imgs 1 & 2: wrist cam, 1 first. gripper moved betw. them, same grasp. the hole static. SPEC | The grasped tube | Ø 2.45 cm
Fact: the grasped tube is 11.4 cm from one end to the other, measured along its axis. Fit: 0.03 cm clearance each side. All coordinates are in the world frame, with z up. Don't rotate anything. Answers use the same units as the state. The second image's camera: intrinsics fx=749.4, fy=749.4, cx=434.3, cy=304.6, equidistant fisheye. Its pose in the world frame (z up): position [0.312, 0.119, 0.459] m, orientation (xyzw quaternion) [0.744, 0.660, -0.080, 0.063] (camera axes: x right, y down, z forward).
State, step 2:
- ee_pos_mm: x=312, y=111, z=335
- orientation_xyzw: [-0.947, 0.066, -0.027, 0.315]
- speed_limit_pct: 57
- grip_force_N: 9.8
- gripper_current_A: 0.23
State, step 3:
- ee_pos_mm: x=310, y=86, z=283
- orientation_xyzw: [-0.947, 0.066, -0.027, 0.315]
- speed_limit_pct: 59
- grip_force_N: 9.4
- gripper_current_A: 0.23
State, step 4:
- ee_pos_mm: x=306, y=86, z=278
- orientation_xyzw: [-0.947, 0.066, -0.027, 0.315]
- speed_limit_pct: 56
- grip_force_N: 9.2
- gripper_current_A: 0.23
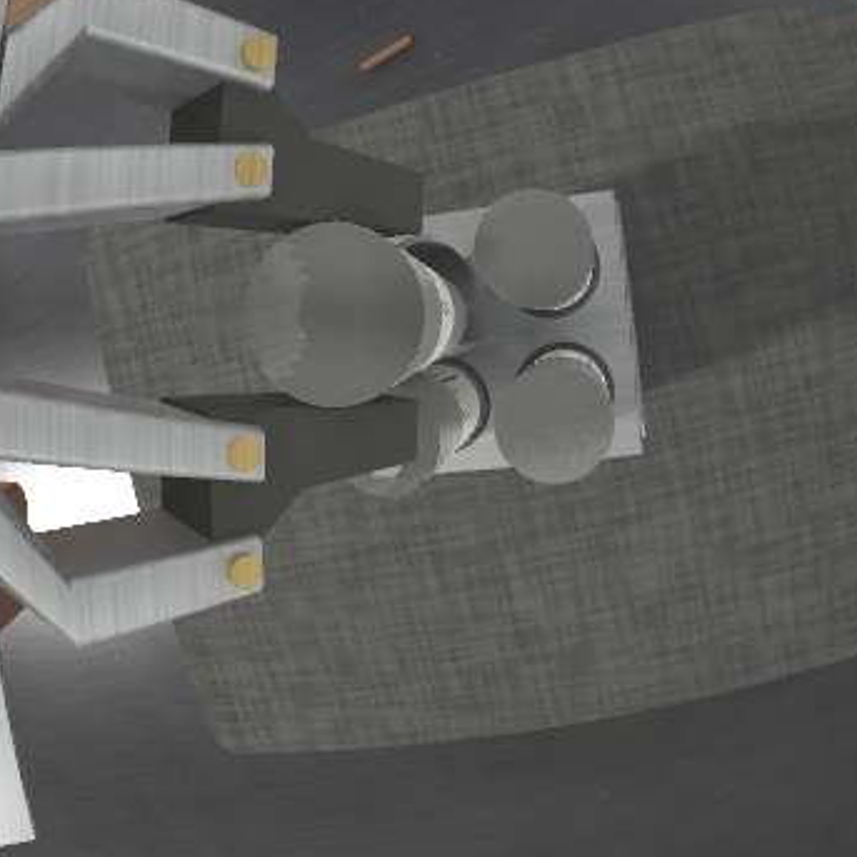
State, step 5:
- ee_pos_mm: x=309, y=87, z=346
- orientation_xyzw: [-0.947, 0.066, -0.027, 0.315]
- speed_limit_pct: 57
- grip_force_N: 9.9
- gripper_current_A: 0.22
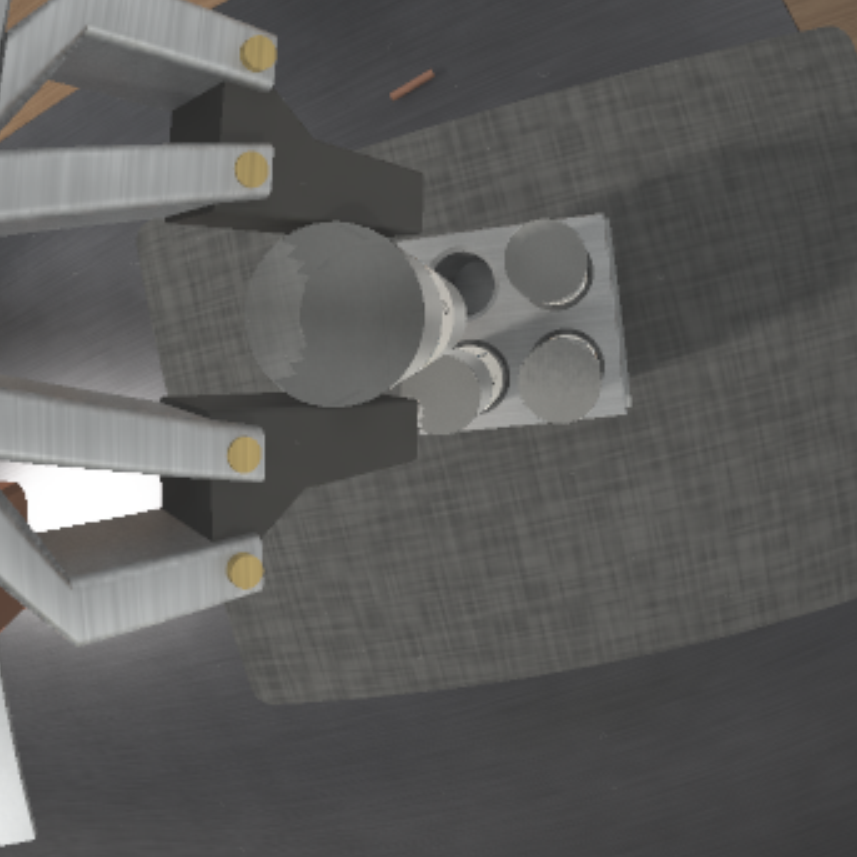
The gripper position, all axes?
x=309, y=87, z=346
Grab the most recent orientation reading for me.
[-0.947, 0.066, -0.027, 0.315]
